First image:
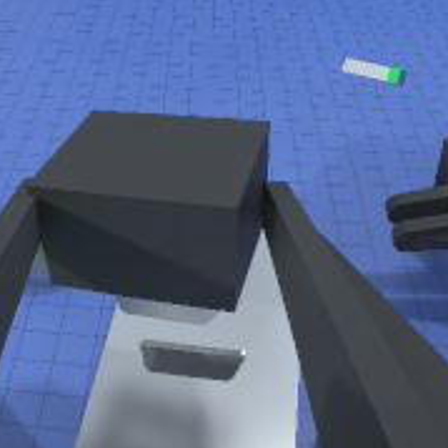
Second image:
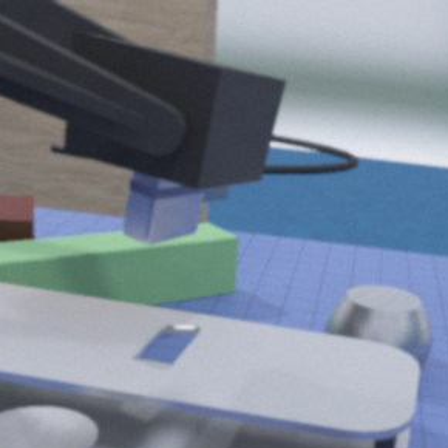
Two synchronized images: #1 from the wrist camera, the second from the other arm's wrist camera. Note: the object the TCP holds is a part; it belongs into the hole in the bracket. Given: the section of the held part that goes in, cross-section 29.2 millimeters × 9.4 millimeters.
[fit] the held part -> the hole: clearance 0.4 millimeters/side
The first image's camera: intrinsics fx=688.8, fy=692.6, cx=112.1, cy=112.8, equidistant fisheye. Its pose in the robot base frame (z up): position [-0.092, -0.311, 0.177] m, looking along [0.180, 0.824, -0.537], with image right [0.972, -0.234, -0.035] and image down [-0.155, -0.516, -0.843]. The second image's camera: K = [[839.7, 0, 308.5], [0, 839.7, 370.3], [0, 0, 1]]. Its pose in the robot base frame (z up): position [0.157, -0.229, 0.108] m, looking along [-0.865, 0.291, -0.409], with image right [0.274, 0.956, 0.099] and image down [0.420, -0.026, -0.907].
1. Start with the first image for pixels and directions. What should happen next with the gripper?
Tilt the part's rear end 5° right and 7° towards the camera, pivoting on its tip. Turn it 8° counterclockwise, as seen from its rear end. Move the part 6.7 mm right and 4.5 mm away from the camera. Then guide it straight in.
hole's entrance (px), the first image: (190, 360)
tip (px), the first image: (168, 307)
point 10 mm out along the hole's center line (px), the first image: (192, 338)
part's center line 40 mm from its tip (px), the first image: (156, 167)
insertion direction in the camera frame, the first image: [0.03, 0.84, 0.54]
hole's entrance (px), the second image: (166, 344)
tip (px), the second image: (157, 234)
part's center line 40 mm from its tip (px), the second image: (185, 74)
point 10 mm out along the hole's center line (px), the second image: (167, 308)
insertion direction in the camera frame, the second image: [-0.10, 0.91, 0.41]
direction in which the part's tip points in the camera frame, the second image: [-0.23, 0.92, 0.33]
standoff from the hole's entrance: 27.4 mm
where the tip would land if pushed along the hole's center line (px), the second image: (155, 333)
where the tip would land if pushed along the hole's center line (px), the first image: (166, 372)
